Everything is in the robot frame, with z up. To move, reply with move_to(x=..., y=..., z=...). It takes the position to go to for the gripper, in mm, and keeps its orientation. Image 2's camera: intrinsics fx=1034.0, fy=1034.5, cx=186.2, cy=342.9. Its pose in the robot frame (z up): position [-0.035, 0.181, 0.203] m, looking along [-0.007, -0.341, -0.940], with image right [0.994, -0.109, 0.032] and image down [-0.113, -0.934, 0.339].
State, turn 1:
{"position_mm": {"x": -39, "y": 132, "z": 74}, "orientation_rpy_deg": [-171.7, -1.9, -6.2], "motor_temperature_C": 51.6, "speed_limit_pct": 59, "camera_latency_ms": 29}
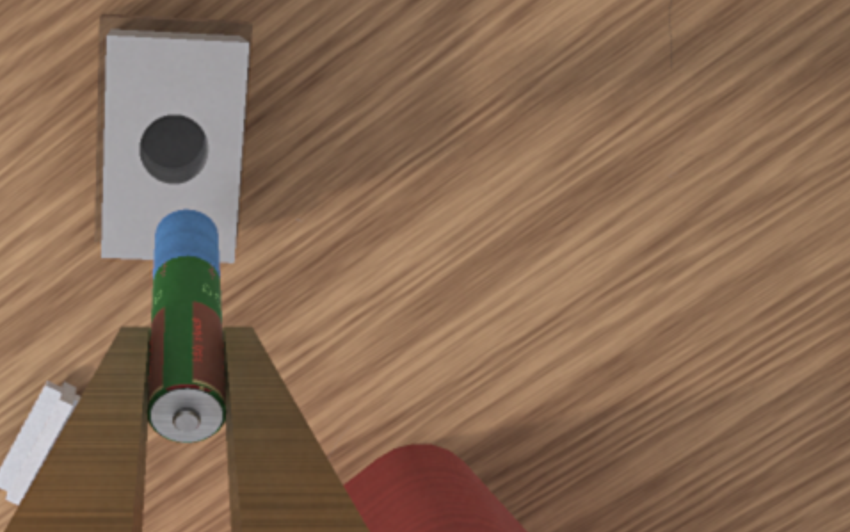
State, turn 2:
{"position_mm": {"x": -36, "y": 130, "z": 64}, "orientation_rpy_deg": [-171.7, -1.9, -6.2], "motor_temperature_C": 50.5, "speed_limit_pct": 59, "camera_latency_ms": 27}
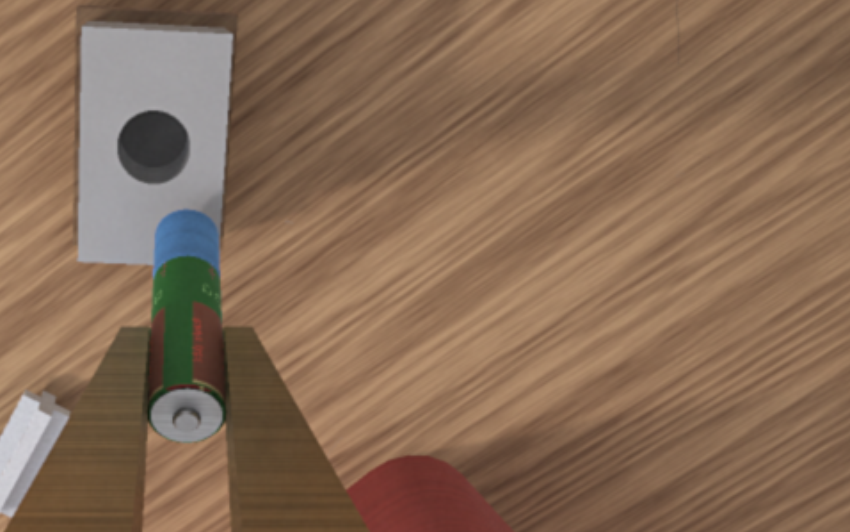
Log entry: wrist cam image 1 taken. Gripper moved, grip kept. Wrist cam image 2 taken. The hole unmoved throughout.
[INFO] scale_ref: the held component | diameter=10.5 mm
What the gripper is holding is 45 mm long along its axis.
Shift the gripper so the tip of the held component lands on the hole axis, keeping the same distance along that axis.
move_to(x=-40, y=144, z=64)
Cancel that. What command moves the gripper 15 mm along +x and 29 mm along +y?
move_to(x=-21, y=159, z=64)
